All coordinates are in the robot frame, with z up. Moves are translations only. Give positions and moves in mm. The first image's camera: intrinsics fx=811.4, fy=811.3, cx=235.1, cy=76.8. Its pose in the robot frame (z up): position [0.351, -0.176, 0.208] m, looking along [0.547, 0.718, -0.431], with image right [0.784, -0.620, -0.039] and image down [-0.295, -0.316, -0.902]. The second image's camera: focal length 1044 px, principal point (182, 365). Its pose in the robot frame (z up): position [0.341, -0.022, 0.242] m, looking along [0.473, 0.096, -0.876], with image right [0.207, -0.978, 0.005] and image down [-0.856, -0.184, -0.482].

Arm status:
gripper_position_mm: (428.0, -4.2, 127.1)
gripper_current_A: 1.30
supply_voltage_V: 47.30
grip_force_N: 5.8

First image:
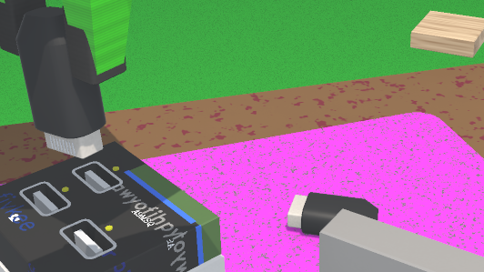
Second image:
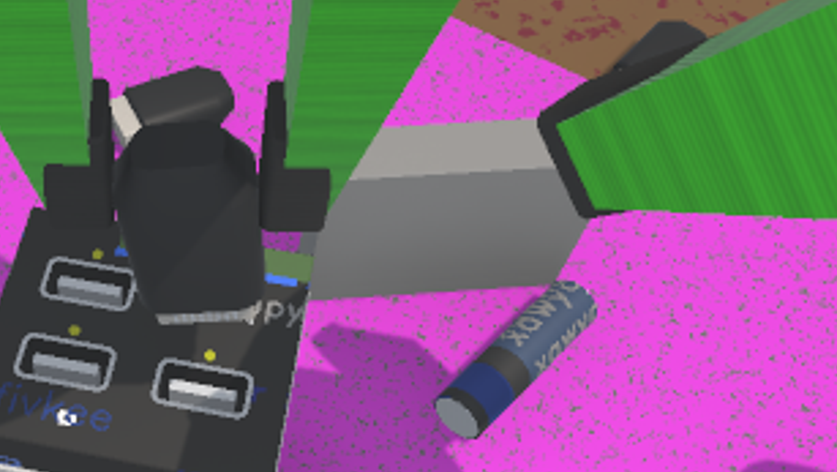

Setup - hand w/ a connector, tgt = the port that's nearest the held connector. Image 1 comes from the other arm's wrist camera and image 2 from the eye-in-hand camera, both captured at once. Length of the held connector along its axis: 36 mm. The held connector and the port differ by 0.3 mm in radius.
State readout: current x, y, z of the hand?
(428.0, -4.2, 127.1)

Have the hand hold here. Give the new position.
(428.0, -4.2, 127.1)

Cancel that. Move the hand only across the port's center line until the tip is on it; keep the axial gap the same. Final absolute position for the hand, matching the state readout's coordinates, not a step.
(427.9, -4.2, 127.1)
